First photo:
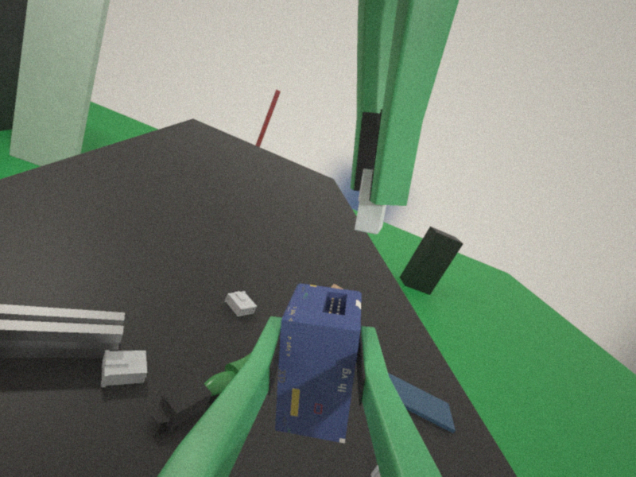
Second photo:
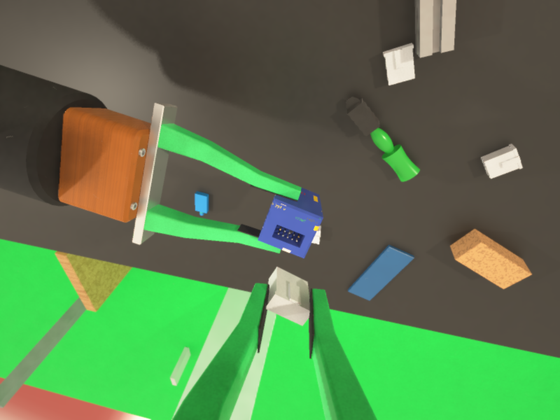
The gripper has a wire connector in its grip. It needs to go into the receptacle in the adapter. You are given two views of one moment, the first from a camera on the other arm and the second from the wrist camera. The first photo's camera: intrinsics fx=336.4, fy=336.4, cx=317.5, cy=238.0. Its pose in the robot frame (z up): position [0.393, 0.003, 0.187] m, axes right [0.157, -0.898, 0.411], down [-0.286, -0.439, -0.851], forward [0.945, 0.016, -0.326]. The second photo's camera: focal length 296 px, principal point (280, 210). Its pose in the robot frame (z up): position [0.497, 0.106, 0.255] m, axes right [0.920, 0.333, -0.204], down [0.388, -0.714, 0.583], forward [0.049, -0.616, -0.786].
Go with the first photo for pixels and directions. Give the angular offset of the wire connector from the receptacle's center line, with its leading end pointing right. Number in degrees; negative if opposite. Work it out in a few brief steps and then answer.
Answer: Leading end at (369, 228)
10 mm back along its center line: (373, 203)
If it were straight, that would be at (372, 203)
The difference has a component of 1.2 px right
At about 2.64 px/mm, that's 1.2 / 2.64 = 0.5 mm
Its rear end leans asin(0.5 / 10) = 3° that way, so its leading end points left
So: -3
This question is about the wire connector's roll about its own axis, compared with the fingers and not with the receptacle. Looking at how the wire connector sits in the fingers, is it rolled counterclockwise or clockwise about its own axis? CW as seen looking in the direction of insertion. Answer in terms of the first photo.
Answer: clockwise
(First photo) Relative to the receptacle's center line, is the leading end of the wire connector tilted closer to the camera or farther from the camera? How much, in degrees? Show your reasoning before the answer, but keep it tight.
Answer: Leading end at (369, 228)
10 mm back along its center line: (373, 203)
If it were straight, that would be at (372, 203)
The difference has a component of 0.5 px farther from the camera
At about 0.5 px/mm, that's 0.5 / 0.5 = 1.0 mm
Its rear end leans asin(1.0 / 10) = 6° that way, so its leading end points closer to the camera
So: closer, 6 deg
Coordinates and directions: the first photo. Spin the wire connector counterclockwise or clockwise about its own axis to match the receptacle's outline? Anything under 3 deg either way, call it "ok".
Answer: counterclockwise
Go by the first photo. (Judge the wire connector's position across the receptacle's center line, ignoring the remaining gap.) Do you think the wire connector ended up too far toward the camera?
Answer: No
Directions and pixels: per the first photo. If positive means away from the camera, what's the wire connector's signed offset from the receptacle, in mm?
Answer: +5.5 mm
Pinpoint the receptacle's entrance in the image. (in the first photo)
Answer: (335, 302)
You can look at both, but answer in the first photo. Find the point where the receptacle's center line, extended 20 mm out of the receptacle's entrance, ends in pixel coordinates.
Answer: (340, 256)
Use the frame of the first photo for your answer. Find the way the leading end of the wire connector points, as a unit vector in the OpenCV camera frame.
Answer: [-0.14, 0.97, 0.22]
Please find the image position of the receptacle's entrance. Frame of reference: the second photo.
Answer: (288, 236)
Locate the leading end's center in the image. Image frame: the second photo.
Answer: (288, 280)
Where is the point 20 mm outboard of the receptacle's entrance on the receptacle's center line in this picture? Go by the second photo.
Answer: (286, 250)
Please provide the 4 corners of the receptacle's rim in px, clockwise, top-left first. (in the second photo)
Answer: (276, 224), (305, 235), (299, 247), (271, 236)
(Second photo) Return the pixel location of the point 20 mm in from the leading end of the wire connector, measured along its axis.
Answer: (288, 306)
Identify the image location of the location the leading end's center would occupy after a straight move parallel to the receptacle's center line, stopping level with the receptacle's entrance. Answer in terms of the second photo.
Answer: (290, 253)
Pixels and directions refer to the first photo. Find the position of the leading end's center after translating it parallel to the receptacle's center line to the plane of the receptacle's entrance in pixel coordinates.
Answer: (359, 299)
